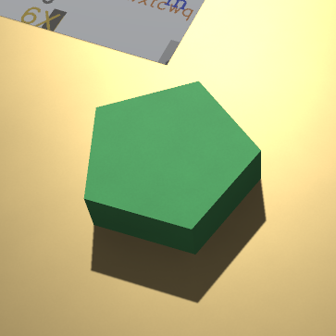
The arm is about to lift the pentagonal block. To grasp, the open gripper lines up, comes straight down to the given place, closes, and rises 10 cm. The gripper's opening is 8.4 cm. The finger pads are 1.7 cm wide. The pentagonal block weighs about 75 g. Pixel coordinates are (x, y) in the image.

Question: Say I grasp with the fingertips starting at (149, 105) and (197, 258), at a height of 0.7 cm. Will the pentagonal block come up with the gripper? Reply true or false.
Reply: true
